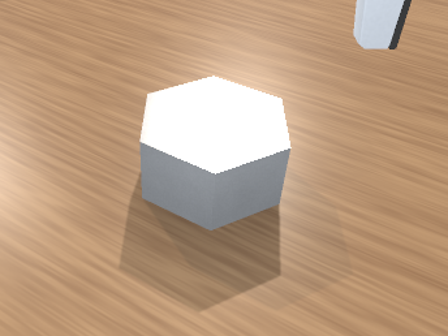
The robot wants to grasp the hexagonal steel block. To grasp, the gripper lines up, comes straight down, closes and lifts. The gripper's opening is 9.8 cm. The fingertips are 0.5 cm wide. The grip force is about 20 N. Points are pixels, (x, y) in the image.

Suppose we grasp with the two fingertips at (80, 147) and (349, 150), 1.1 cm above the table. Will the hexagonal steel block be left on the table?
No.
